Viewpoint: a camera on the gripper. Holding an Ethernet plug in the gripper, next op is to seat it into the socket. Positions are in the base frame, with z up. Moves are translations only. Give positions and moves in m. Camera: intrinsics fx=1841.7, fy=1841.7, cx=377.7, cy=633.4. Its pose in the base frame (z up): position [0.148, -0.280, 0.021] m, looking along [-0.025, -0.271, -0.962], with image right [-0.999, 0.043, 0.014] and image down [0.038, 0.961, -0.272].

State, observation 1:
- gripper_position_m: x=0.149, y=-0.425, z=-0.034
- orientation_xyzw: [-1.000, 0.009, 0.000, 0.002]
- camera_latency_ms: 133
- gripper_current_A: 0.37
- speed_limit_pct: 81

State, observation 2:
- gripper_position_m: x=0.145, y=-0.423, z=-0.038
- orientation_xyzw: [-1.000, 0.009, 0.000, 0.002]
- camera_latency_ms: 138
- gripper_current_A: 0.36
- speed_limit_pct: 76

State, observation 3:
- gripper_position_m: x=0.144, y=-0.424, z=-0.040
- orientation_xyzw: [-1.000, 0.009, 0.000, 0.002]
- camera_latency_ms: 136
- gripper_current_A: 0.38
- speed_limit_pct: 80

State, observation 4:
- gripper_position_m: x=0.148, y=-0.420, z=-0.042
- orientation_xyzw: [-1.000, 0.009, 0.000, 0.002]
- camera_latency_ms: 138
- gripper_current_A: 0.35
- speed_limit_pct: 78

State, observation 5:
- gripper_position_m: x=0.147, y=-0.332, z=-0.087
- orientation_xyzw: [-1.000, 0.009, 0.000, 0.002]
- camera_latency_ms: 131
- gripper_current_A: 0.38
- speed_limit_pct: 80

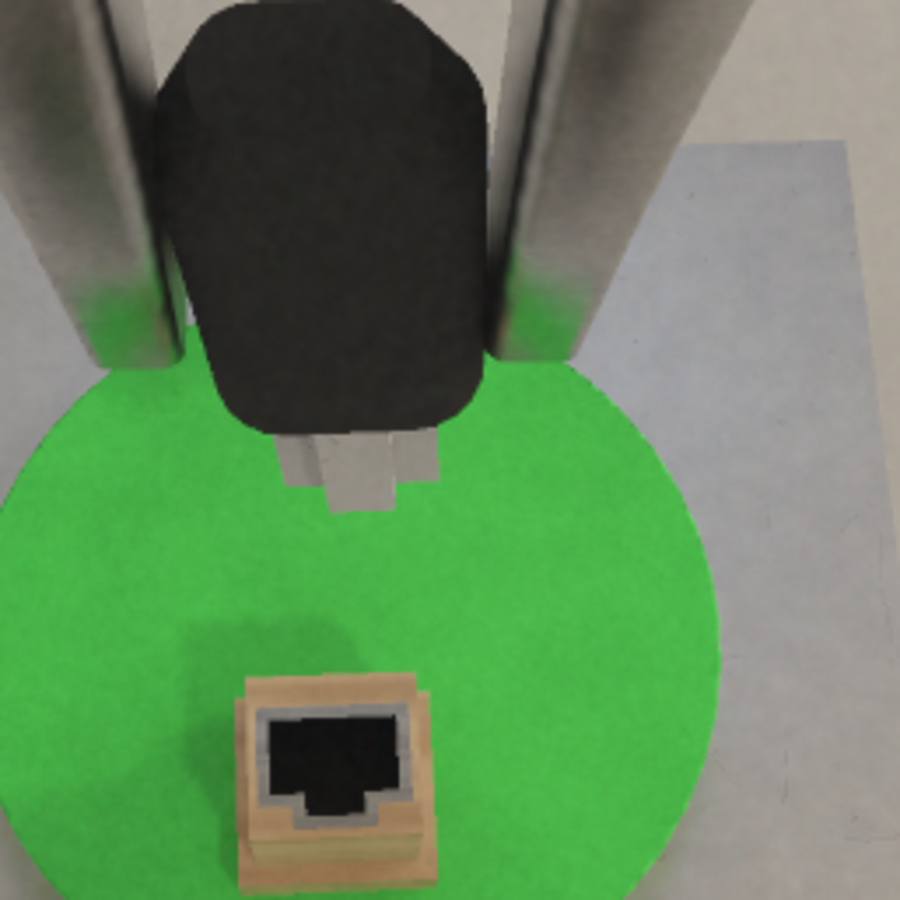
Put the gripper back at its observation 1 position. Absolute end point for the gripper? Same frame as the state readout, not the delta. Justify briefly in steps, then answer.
Now at x=0.147, y=-0.332, z=-0.087
Move by x=0.002, y=-0.093, z=0.053
x: 0.147 + 0.002 = 0.149
y: -0.332 - 0.093 = -0.425
z: -0.087 + 0.053 = -0.034
Final answer: x=0.149, y=-0.425, z=-0.034
